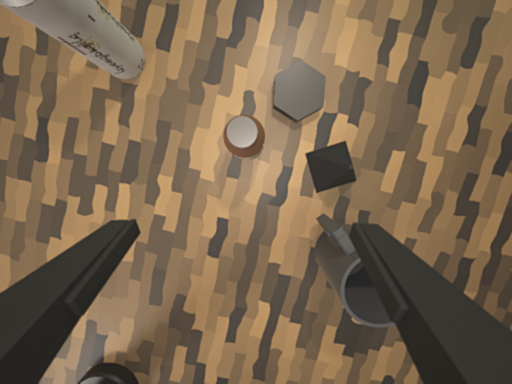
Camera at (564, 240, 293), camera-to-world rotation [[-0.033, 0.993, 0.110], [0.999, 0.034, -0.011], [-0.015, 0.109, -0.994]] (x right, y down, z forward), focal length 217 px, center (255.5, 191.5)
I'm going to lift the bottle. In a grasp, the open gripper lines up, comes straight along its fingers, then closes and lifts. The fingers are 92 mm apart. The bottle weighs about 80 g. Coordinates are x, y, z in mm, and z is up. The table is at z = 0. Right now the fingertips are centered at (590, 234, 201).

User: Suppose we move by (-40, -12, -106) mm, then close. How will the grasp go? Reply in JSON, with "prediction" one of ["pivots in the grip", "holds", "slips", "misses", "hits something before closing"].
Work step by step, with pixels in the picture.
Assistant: Open fingertips: (189, 150) and (291, 151)
Their height above the table: 95 mm
Way in: clear.
Between the pads: nothing. They close 6 mm short of it.
Answer: {"prediction": "misses"}
